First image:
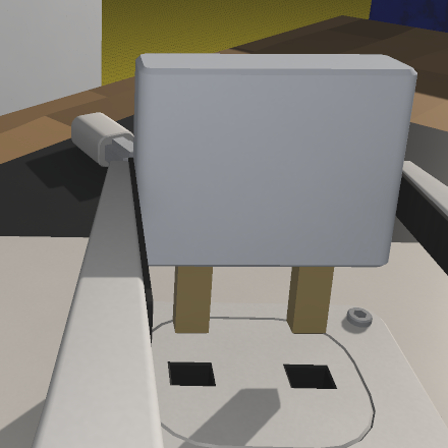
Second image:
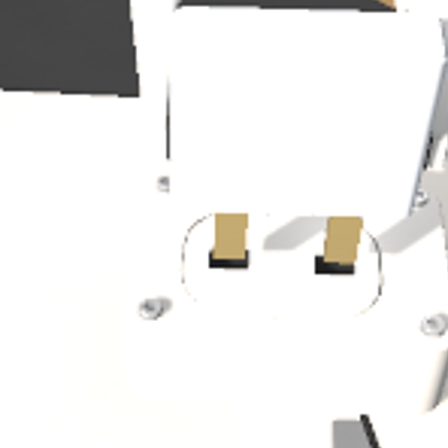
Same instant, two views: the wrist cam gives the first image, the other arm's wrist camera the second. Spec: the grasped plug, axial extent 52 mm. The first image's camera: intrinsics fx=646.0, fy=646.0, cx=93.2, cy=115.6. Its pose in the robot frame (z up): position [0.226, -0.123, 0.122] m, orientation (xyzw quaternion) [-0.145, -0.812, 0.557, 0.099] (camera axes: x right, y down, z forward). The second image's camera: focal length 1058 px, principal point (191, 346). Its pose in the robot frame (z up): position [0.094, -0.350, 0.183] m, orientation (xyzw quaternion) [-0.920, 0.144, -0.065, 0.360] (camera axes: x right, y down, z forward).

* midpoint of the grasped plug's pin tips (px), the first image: (247, 328)
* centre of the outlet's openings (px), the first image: (250, 375)
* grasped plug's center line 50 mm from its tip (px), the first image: (269, 73)
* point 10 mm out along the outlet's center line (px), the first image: (255, 331)
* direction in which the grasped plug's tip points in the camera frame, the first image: [0.00, 0.96, 0.30]
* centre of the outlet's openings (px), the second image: (281, 262)
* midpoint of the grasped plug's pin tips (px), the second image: (284, 255)
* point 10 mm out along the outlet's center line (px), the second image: (285, 225)
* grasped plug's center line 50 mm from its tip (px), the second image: (308, 41)
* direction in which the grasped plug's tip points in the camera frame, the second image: [-0.01, 0.63, 0.78]
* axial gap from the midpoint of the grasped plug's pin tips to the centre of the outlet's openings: 6.5 mm
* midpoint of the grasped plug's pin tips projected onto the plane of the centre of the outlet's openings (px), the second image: (281, 279)
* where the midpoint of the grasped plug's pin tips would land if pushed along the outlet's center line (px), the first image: (245, 355)

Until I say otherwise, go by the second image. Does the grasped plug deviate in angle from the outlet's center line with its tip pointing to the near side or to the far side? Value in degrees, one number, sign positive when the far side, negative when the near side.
+3.9

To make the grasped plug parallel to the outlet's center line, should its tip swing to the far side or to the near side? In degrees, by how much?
near side, 3.9°

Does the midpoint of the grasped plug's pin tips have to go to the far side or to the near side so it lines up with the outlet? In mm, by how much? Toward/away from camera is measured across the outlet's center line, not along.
far side, 5.1 mm

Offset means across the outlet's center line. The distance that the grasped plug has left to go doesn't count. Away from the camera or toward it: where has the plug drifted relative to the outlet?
Toward it

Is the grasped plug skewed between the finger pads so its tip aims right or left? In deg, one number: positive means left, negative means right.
-0.2

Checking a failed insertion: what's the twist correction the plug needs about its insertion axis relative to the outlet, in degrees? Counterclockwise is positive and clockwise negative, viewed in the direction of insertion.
-1.7°

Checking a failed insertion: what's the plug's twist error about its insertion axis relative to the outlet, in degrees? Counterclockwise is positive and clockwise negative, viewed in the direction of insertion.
1.7°

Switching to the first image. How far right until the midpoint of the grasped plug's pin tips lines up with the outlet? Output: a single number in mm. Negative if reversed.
+1.3

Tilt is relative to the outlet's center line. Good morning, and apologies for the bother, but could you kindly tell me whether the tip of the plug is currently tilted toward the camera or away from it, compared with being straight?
Toward
